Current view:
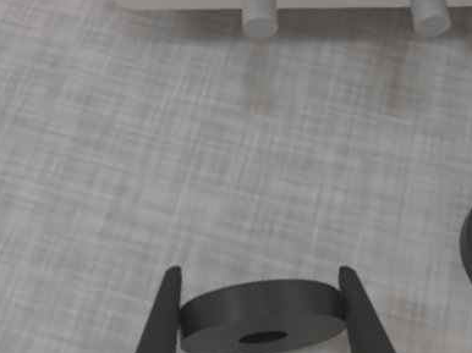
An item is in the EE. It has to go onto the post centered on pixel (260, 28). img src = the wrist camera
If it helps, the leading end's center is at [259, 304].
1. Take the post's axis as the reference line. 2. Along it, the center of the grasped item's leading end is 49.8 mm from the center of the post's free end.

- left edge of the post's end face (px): [242, 28]
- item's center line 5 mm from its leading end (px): [262, 330]
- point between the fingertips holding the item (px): [260, 274]
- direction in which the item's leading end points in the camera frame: [-0.11, -0.84, 0.54]
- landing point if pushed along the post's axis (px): [251, 85]
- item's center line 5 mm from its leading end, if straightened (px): [259, 331]

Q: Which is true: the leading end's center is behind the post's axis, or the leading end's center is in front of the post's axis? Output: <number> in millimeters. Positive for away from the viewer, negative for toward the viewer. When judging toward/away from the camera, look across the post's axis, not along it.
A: 22.8

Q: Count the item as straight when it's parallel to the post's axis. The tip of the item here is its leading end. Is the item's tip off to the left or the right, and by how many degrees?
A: The left, 6°

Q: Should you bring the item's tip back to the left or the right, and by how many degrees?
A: The right, 6°

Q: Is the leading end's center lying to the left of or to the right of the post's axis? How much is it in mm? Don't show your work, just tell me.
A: 2.3 mm left
